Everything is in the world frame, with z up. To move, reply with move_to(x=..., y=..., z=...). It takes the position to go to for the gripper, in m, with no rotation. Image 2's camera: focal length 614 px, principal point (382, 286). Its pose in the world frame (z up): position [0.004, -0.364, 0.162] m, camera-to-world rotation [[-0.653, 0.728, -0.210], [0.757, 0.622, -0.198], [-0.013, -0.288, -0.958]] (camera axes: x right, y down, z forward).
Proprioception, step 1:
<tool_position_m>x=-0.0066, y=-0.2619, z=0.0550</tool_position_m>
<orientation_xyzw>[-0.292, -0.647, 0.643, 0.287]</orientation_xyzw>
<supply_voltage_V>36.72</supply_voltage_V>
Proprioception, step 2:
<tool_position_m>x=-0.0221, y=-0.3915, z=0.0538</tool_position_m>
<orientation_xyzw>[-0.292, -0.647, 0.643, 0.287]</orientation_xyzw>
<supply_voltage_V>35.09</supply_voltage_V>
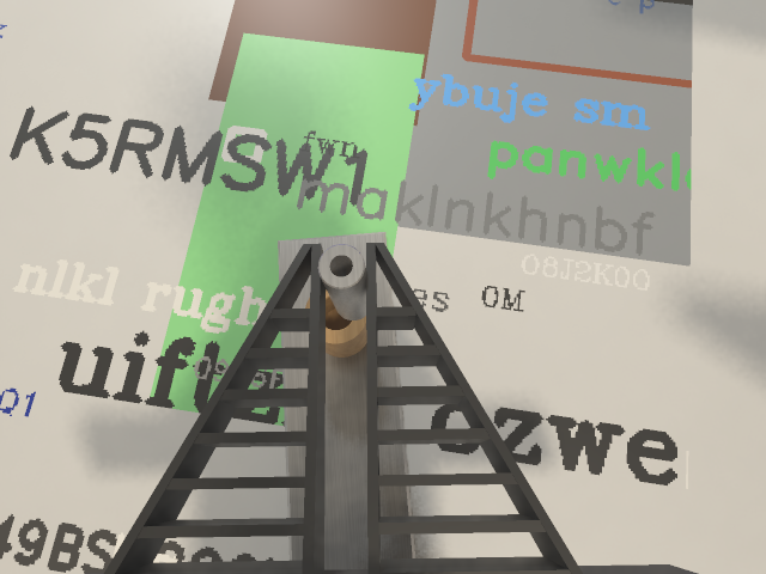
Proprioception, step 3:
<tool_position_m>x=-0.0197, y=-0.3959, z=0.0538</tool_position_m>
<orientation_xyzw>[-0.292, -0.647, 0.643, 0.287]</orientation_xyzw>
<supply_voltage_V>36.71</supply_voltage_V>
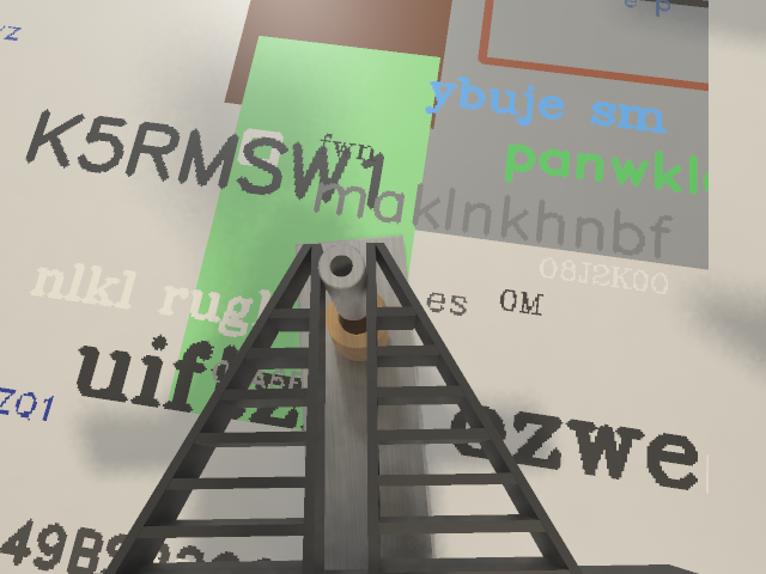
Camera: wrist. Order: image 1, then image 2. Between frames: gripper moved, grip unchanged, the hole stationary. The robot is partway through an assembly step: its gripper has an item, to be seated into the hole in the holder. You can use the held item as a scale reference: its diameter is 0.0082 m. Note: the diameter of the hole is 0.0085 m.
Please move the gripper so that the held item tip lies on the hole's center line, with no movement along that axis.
move_to(x=-0.0197, y=-0.3960, z=0.0538)

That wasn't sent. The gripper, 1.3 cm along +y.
move_to(x=-0.0197, y=-0.3829, z=0.0538)

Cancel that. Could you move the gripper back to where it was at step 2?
move_to(x=-0.0221, y=-0.3915, z=0.0538)
